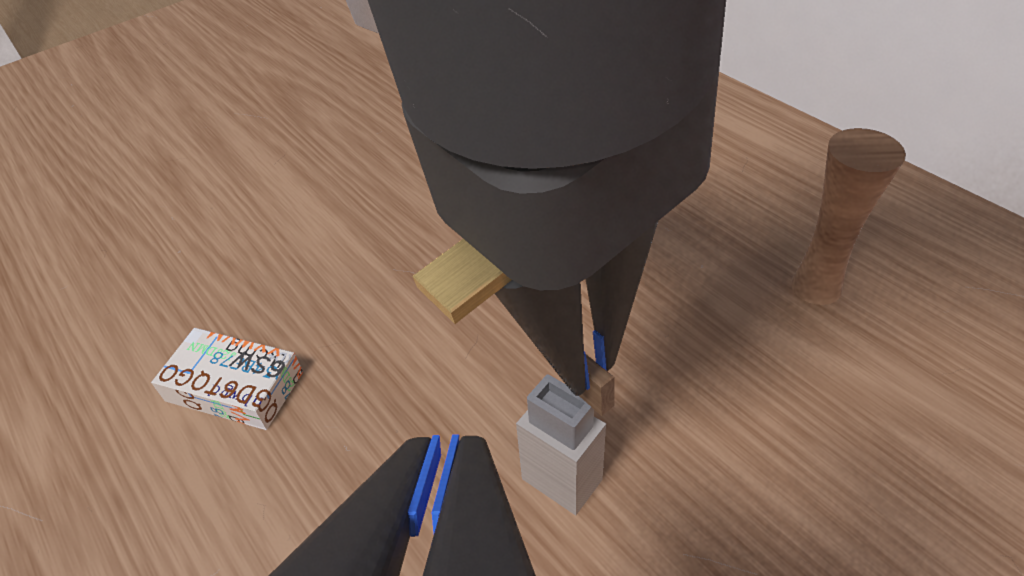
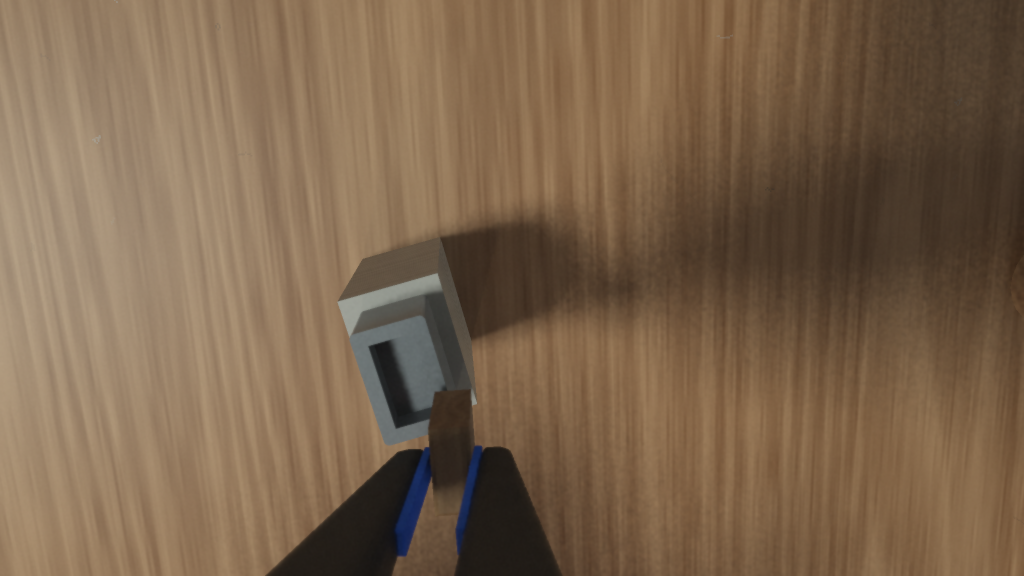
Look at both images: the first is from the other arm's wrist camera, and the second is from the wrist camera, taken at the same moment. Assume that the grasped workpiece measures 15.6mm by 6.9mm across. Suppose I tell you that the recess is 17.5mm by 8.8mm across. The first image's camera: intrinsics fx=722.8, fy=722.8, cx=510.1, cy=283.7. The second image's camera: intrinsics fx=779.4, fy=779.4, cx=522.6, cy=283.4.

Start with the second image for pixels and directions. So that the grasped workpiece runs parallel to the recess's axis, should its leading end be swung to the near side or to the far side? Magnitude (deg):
near side, 1°
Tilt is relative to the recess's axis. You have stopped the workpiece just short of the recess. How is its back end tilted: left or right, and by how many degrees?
Left, 2°
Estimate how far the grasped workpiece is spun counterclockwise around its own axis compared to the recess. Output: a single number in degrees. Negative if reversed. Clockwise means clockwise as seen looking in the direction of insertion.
-12
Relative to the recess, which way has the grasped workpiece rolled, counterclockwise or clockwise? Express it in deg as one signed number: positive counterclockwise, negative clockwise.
-12
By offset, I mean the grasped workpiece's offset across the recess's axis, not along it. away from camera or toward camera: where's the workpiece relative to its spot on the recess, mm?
away from camera, 8.2 mm
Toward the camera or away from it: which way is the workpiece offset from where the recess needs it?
Away
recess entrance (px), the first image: (560, 399)
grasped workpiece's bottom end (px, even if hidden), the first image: (594, 399)
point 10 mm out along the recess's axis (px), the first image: (560, 385)
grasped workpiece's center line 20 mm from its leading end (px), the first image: (592, 370)
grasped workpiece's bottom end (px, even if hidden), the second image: (455, 427)
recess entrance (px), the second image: (404, 381)
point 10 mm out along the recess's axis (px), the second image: (401, 400)
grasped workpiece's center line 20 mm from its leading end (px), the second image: (452, 471)
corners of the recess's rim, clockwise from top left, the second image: (368, 346), (412, 333), (439, 416), (395, 428)
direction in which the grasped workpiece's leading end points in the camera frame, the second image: [-0.05, -0.19, 0.98]
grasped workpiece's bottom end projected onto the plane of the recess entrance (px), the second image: (455, 424)
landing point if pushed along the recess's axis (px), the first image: (593, 401)
